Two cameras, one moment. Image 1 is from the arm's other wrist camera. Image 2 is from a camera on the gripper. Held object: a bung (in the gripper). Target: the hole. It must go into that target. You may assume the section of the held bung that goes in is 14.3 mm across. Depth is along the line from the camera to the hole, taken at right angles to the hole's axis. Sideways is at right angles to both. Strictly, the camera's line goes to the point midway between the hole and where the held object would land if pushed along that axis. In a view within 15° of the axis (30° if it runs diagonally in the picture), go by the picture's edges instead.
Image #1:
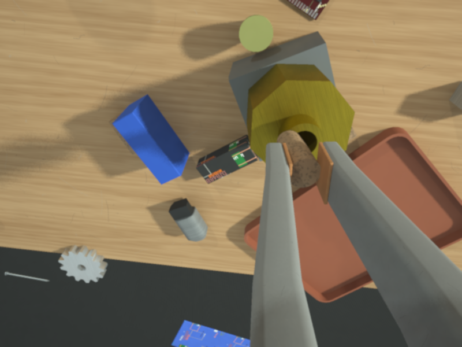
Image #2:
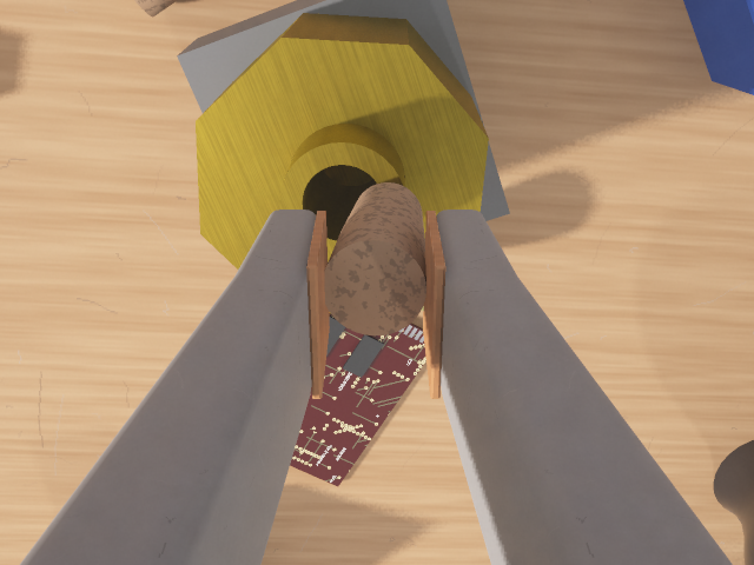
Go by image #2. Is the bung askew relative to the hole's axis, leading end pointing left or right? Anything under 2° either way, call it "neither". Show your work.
Leading end at [388, 215]
30 mm back along its center line: [374, 283]
If it were straight, that would be at [386, 287]
The difference has a component of 12.0 px left
At about 6.82 px/mm, that's 12.0 / 6.82 = 1.8 mm
Its back end leans asin(1.8 / 30) = 3° that way, so its leading end points right
=> right

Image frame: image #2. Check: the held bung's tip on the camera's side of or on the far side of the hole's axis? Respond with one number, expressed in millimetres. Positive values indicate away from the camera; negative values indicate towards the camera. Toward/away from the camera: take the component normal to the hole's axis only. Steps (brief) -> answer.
Image #2: leading end at [388, 215], hole at [342, 204]
Image #1: leading end at [288, 141], hole at [303, 143]
Let g be the gap along the axis, d the offset away from image #2's camera, and s the offset to the right in image #2
s ≈ 8.4 mm
In image #2 it looks 0.5 mm out along the axis: 0.34 g + 0.94 d - 0.08 s = 0.5
In image #1 it looks -4.5 mm out along the axis: 0.48 g - 0.74 d - 0.47 s = -4.5
Solving: g = 0.5 mm, d = 1.1 mm
=> 1.1

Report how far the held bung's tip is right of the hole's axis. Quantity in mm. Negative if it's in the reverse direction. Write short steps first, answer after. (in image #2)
Leading end at [388, 215], hole at [342, 204]
Gap along the axis ≈ 0.5 mm
Pushed straight in, it lands at [388, 214]
Its miss has a component of 46.1 px right
Scale that way ≈ 5.51 px/mm
Offset = 46.1 / 5.51 = 8.4 mm
=> 8.4

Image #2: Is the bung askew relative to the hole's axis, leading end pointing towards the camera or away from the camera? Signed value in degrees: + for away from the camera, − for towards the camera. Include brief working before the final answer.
If it were straight, the bung would be seen about 21° from end-on
It's seen about 20° from end-on
Its back end leans 21 - 20 = 1° towards the camera, so its leading end points away from the camera
=> 1
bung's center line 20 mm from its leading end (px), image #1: [297, 160]
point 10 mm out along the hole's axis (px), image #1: [307, 152]
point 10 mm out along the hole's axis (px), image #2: [339, 224]
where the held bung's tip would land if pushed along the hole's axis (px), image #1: [288, 140]
